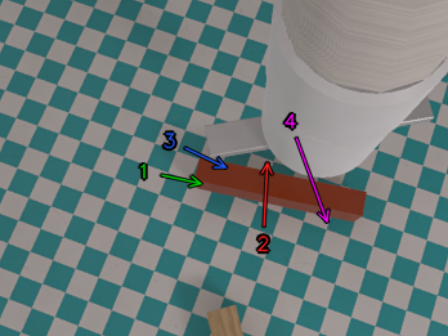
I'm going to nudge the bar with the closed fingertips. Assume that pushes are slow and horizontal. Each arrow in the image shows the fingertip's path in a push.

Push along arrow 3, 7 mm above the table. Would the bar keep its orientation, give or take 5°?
Yes
